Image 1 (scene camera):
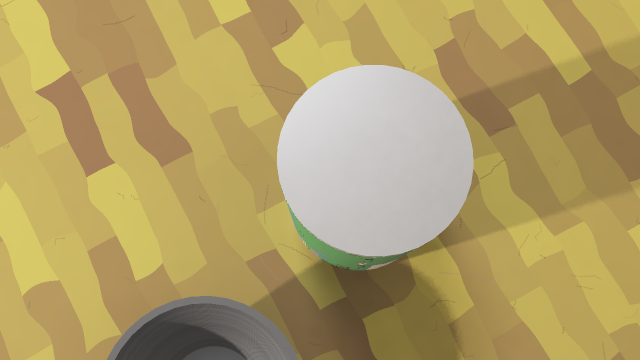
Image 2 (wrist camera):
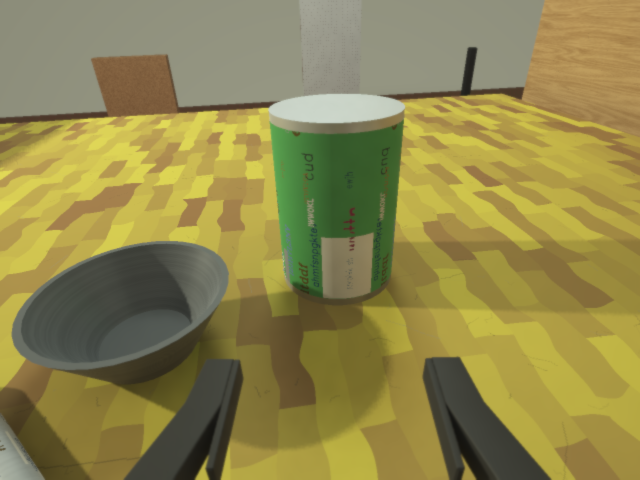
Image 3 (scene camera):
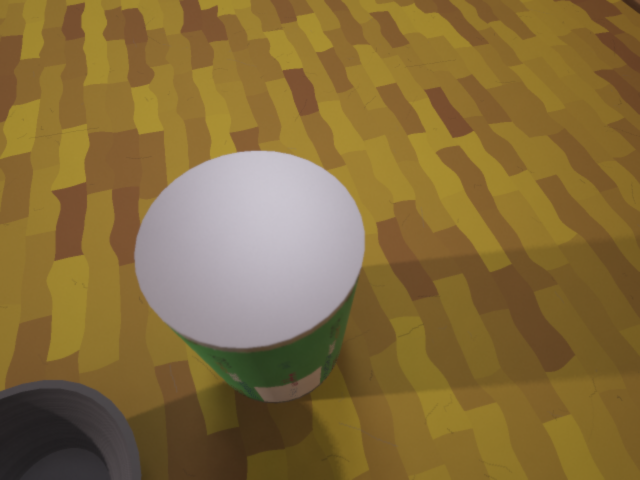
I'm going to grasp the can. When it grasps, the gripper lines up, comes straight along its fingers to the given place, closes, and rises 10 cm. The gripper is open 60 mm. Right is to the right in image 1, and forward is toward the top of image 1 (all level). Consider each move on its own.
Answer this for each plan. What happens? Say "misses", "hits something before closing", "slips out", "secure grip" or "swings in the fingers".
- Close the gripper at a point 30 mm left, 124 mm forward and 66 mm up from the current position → misses
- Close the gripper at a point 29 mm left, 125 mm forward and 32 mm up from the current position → hits something before closing
